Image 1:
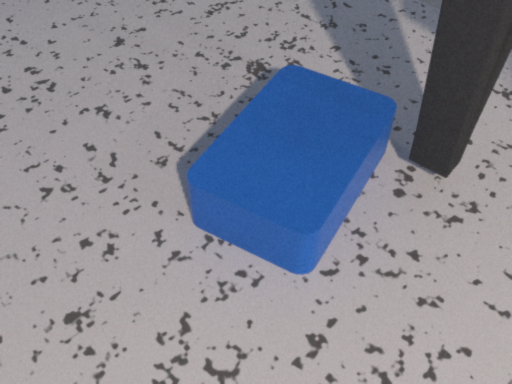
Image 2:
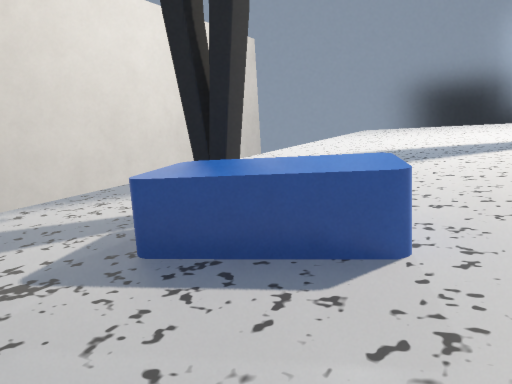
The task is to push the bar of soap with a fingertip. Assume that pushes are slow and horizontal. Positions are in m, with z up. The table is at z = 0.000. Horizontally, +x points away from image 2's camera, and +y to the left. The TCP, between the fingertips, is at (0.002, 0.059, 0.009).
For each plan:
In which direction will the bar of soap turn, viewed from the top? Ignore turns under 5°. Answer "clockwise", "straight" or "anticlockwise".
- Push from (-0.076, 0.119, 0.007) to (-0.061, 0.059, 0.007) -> straight
